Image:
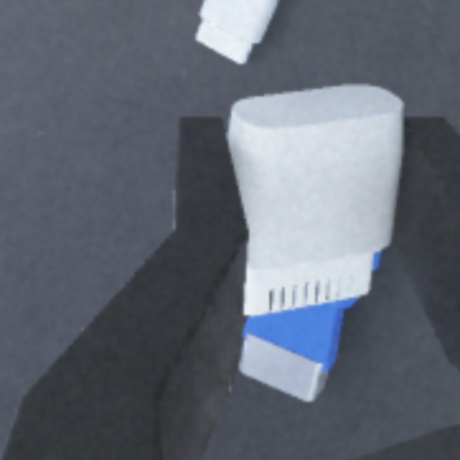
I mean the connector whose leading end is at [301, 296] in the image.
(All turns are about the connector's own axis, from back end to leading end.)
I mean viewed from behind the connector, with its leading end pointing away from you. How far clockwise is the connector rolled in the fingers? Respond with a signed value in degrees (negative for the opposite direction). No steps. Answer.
-17

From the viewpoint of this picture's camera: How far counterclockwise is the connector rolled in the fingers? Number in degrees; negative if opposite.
17

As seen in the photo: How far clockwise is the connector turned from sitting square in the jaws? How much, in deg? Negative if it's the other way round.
-17

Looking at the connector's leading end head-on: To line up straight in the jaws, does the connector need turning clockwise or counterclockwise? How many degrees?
counterclockwise, 17°
